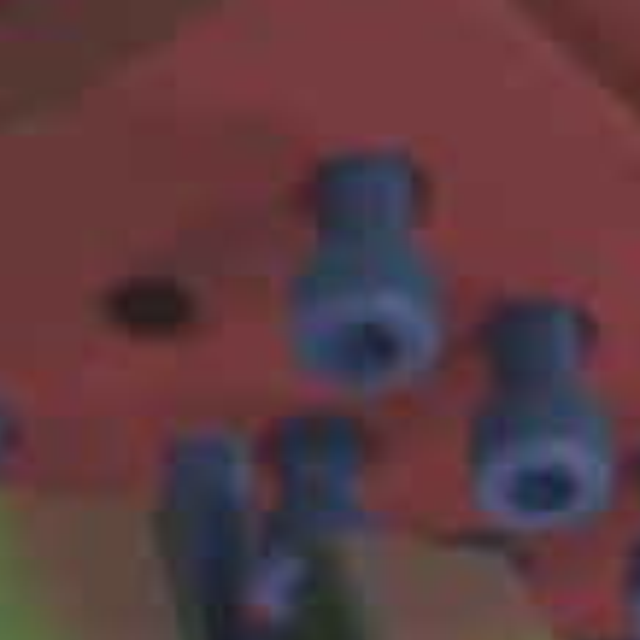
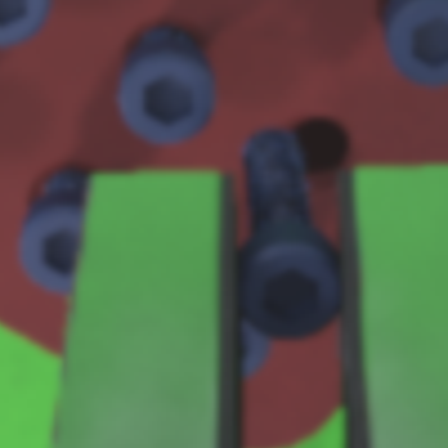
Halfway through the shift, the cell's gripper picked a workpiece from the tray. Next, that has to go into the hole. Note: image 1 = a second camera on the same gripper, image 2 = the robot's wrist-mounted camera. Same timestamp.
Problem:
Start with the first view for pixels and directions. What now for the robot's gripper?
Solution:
Swing the workpiece's rear end 2° away from the camera, pivoting on its tip. Shift the workpiece 3.8 mm left and 3.4 mm toward the camera. Then guide it straight in.
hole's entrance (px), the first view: (148, 320)
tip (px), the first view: (207, 457)
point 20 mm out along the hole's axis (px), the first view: (132, 600)
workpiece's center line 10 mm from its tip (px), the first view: (204, 594)
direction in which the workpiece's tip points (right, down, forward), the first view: [0.11, -0.81, 0.58]
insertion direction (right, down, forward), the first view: [0.11, -0.83, 0.55]
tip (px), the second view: (271, 153)
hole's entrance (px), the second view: (318, 149)
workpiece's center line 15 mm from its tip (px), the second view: (282, 230)
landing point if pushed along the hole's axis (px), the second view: (267, 123)
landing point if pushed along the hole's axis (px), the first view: (211, 361)
